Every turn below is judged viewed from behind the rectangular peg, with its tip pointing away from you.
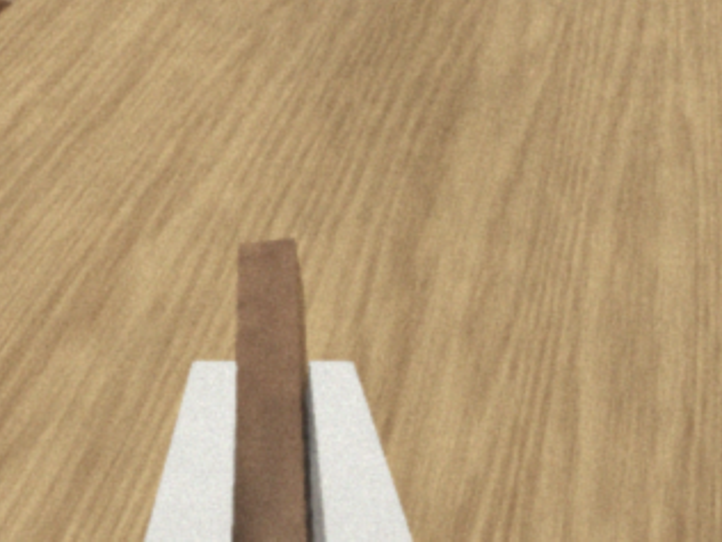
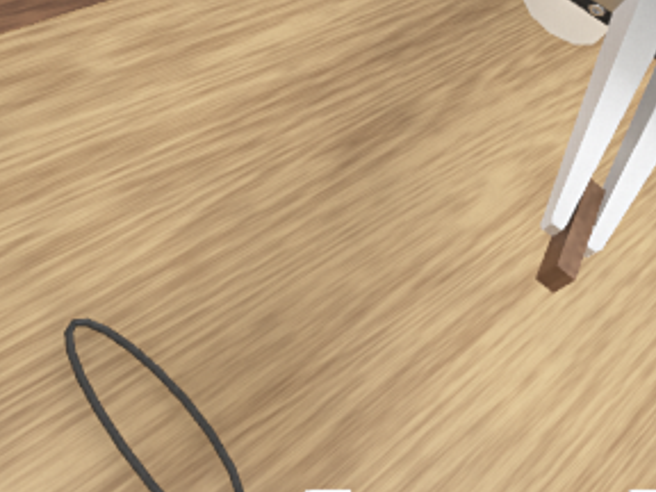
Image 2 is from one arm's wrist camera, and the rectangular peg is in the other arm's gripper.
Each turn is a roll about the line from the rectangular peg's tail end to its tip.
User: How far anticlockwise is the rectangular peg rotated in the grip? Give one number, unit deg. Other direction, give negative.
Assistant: 9
